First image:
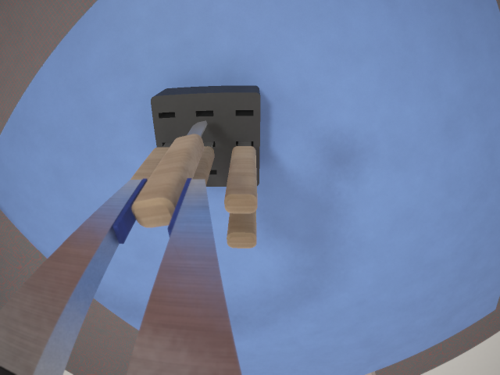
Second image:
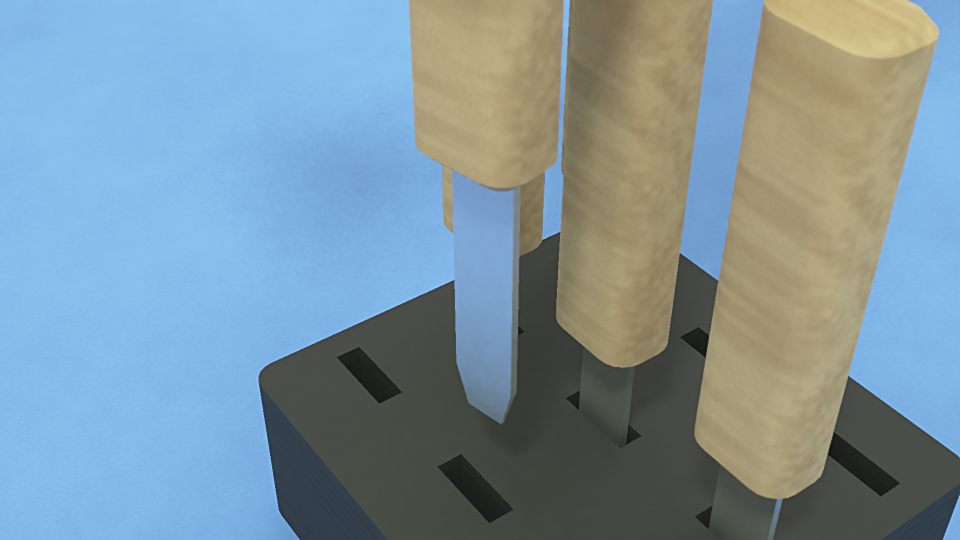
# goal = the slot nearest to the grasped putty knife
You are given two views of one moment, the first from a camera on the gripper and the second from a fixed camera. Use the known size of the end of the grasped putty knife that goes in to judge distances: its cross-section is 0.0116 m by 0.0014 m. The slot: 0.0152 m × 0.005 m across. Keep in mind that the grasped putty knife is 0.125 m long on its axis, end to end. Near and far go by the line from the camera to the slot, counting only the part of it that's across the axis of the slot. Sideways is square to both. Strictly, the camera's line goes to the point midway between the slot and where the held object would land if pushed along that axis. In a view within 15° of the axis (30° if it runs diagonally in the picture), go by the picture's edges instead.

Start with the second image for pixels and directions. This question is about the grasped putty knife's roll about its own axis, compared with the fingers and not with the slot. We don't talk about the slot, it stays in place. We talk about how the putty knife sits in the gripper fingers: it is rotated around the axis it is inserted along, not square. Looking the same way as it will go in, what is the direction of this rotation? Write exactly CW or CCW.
CCW

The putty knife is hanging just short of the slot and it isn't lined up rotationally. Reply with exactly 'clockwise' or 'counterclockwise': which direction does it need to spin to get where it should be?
clockwise

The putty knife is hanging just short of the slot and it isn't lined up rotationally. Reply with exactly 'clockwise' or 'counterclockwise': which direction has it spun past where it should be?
counterclockwise

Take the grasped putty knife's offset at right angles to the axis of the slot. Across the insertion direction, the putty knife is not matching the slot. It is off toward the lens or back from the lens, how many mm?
Back from the lens, 2 mm.

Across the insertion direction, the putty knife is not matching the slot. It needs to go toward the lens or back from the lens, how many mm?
Toward the lens, 2 mm.

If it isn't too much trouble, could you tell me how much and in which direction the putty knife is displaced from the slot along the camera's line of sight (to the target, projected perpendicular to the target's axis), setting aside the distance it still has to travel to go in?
2 mm away from the camera

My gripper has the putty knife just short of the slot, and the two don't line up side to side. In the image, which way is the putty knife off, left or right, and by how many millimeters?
Right, 2 mm

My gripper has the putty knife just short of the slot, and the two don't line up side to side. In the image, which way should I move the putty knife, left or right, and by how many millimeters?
Left, 2 mm

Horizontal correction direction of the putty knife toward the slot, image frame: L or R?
L
